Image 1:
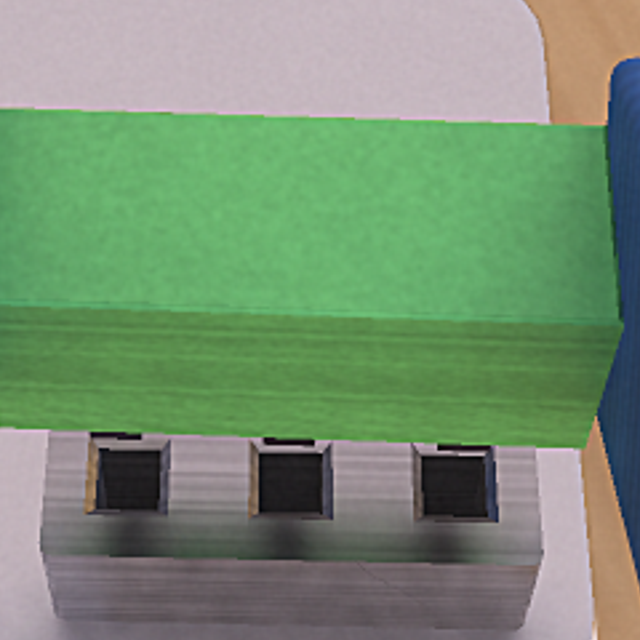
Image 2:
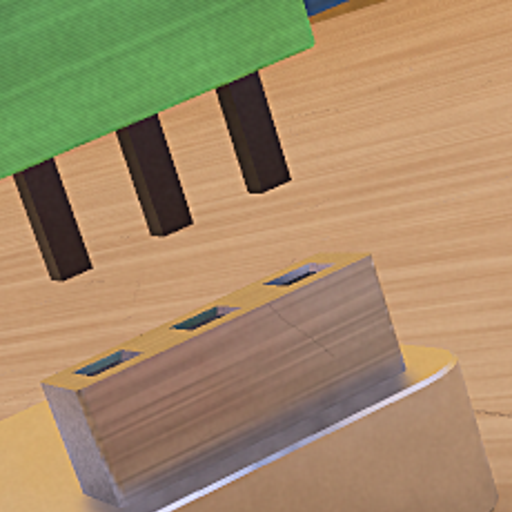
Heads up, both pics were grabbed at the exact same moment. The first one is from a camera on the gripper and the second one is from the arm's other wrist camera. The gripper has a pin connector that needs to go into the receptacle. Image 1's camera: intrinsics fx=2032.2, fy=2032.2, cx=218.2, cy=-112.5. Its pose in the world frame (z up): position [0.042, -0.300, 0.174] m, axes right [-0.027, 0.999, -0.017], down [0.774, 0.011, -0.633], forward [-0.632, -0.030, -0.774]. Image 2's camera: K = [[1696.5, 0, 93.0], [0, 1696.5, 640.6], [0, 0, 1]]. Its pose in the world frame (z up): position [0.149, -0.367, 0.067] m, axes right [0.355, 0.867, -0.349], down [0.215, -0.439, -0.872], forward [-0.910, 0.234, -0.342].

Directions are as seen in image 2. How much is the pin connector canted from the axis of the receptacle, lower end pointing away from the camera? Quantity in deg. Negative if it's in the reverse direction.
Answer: 1
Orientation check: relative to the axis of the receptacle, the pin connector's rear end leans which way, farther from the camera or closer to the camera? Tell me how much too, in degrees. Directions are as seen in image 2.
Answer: closer, 1°
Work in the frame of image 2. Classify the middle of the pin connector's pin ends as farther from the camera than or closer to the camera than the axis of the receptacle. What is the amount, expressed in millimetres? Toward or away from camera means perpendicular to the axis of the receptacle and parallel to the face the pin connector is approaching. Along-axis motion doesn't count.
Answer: closer, 0.1 mm
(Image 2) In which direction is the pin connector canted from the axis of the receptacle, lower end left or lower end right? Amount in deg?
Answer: left, 1°
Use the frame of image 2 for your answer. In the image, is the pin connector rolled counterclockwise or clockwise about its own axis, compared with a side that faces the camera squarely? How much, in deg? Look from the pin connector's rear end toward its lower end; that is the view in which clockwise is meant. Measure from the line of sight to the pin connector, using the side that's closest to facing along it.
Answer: counterclockwise, 21°
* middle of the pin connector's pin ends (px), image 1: (289, 420)
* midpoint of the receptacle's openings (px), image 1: (290, 478)
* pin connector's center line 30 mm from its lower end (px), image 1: (294, 212)
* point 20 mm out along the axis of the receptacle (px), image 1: (294, 354)
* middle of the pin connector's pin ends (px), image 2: (172, 229)
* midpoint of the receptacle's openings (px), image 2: (204, 317)
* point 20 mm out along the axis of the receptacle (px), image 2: (141, 135)
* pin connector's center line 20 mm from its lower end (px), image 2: (108, 39)
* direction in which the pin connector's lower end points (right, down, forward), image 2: [0.34, 0.87, 0.37]
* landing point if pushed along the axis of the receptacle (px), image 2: (203, 318)
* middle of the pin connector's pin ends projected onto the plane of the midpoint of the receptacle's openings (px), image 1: (288, 478)
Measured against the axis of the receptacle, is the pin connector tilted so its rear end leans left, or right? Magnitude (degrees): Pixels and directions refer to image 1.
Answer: 0°
